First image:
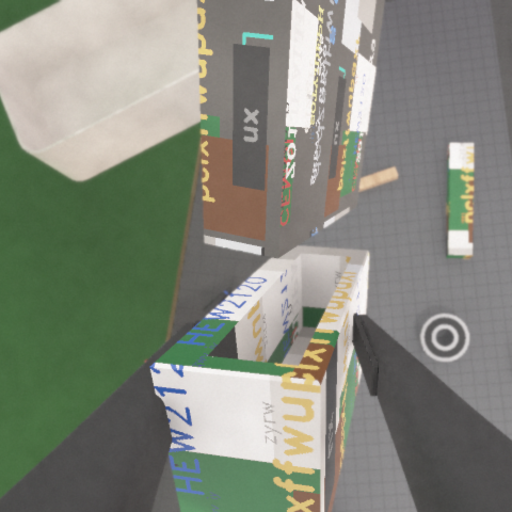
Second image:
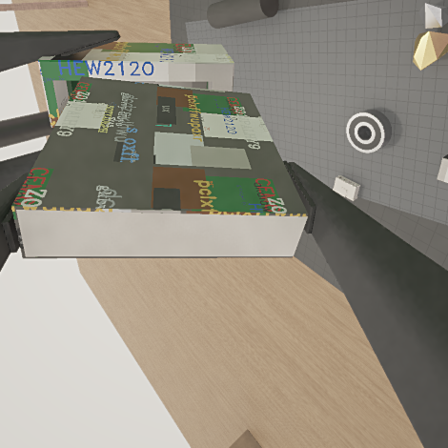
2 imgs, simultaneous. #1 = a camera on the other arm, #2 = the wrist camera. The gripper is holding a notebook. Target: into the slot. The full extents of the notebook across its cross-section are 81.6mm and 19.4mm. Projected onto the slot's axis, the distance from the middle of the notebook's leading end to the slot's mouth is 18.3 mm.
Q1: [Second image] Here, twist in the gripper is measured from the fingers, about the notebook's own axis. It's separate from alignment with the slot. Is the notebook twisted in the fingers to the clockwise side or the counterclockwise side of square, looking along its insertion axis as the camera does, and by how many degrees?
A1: the clockwise side, 6 degrees
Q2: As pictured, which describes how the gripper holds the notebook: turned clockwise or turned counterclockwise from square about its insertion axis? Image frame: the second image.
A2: It's held turned clockwise from square.
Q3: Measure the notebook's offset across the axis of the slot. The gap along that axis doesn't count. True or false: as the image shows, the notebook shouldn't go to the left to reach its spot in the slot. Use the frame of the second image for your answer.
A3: False
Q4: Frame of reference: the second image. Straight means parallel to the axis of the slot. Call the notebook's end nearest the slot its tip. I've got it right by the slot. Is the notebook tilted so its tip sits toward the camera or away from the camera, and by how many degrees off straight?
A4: Tip toward the camera, 6°
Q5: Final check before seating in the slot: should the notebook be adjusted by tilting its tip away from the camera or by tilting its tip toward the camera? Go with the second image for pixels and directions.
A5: It should be adjusted by tilting its tip 6° away from the camera.
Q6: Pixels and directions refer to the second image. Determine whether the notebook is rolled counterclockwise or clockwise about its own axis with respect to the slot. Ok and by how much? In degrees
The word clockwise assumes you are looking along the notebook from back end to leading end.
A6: Clockwise, 6°
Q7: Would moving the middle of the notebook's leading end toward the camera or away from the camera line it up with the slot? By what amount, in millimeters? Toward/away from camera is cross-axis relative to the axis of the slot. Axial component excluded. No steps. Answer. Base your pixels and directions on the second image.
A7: Away, 6.8 mm
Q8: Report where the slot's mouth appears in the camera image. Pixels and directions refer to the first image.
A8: (300, 292)
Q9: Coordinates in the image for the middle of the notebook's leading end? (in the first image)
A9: (300, 220)
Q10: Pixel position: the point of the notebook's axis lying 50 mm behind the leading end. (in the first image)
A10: (314, 37)
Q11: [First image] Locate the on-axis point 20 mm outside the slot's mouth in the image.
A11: (298, 227)
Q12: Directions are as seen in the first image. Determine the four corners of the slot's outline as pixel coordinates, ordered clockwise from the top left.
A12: (301, 253), (351, 257), (298, 365), (207, 355)
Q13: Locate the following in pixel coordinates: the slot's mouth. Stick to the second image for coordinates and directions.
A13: (136, 99)
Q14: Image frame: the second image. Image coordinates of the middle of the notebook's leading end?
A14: (168, 103)
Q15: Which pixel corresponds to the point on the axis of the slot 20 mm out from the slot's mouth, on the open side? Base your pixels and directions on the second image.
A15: (133, 112)
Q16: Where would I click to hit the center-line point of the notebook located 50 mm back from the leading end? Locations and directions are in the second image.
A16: (169, 156)
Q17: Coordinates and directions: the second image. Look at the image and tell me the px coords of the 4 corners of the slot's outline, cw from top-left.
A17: (52, 80), (212, 81), (211, 116), (59, 117)
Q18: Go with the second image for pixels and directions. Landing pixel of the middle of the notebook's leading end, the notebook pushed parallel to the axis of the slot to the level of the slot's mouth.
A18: (168, 92)
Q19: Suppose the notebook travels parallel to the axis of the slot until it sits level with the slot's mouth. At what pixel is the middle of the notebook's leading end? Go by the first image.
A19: (301, 273)
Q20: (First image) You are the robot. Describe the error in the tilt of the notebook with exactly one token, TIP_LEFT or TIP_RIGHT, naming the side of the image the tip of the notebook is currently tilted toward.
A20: TIP_LEFT
